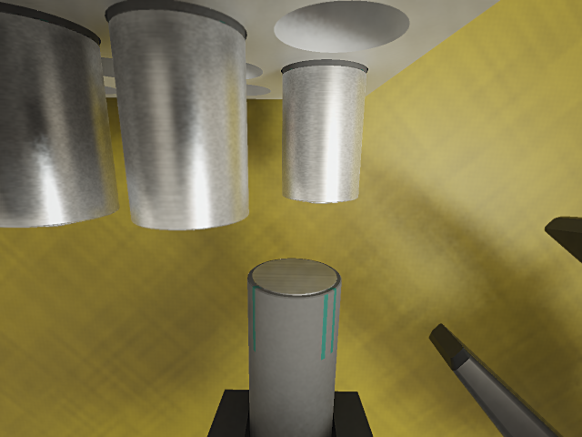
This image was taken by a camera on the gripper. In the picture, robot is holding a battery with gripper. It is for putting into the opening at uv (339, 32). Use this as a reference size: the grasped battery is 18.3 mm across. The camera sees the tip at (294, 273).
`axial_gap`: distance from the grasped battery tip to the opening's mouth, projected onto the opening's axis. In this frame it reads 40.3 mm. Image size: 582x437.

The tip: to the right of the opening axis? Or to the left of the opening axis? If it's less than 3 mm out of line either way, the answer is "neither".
left
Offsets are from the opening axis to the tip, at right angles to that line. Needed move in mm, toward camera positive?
5.6 mm
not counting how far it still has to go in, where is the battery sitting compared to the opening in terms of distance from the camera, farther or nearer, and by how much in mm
farther, 5.6 mm
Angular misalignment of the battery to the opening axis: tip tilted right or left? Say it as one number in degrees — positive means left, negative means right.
-0.4
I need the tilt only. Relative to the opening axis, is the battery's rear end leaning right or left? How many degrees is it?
left, 0.4 deg
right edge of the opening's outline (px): (406, 31)
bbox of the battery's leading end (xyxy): [247, 257, 341, 296]
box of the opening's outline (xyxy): [274, 0, 409, 52]
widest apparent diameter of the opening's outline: 136 px
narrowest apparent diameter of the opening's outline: 52 px
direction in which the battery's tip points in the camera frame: [0.02, -0.97, -0.23]
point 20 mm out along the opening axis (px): (333, 172)
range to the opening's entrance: 5.1 cm
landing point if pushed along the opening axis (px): (298, 45)
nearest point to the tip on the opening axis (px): (327, 288)
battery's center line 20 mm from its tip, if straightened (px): (293, 361)
